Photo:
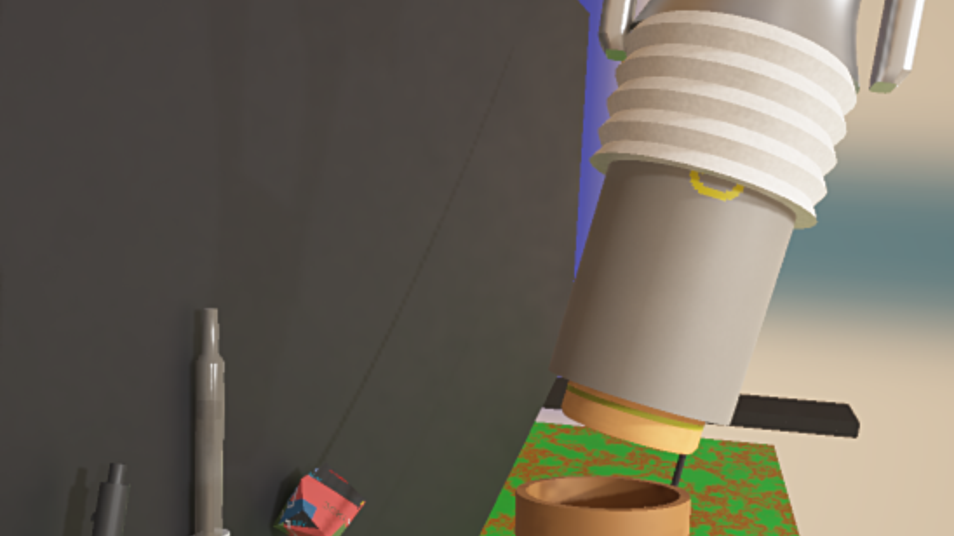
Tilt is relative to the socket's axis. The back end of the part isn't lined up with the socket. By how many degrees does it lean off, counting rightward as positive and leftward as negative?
+15°

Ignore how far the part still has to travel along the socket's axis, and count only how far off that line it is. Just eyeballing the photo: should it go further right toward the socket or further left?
It should go further left.
